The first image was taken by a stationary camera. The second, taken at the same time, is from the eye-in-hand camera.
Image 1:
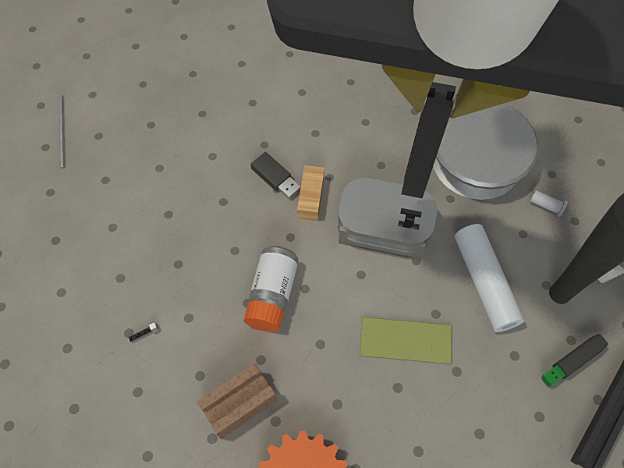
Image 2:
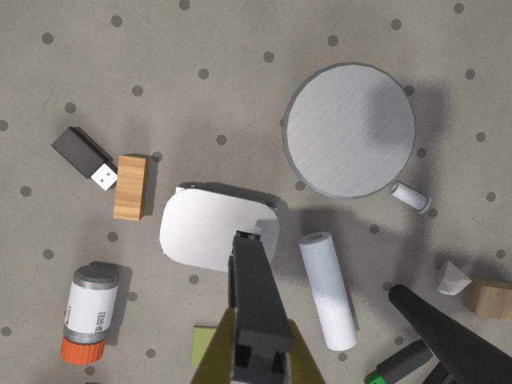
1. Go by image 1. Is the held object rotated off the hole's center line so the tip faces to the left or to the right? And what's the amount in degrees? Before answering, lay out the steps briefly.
Tip at (413, 187)
50 mm back along its center line: (426, 143)
If it were straight, that would be at (426, 143)
The difference has a component of 0.0 px to the right
At about 1.79 px/mm, that's 0.0 / 1.79 = 0.0 mm
Its tail end leans asin(0.0 / 50) = 0° that way
Answer: 0°
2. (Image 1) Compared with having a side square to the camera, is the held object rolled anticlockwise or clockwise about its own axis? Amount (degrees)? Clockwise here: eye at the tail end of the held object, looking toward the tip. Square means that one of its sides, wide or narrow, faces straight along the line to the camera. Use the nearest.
Anticlockwise, 5°
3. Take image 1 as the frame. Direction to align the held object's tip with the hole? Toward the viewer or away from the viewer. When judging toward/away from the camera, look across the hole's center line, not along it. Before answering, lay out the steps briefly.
Image 1: tip at (413, 187), hole at (409, 218)
Image 2: tip at (244, 252), hole at (246, 244)
Let g be the gap along the axis, d the offset away from image 1's camera, and s the offset to the right in image 1
s ≈ -3.9 mm
In image 1 it looks 19.7 mm out along the axis: 0.47 g + 0.88 d + 0.01 s = 19.7
In image 2 it looks 3.3 mm out along the axis: 0.26 g - 0.85 d + 0.46 s = 3.3
Solving: g = 33.8 mm, d = 4.4 mm
Answer: Toward
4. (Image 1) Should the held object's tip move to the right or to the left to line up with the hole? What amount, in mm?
Right, 3.9 mm
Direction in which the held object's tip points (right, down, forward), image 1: [0.00, 0.43, 0.90]
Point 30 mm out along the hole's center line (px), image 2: (249, 260)
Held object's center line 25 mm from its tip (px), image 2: (247, 268)
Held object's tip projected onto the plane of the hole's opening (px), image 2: (242, 235)
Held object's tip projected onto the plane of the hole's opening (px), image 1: (406, 211)
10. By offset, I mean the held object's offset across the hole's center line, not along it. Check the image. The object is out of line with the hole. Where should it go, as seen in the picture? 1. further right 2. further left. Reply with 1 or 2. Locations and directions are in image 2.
1
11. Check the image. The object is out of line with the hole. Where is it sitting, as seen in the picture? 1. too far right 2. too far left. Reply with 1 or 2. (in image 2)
2
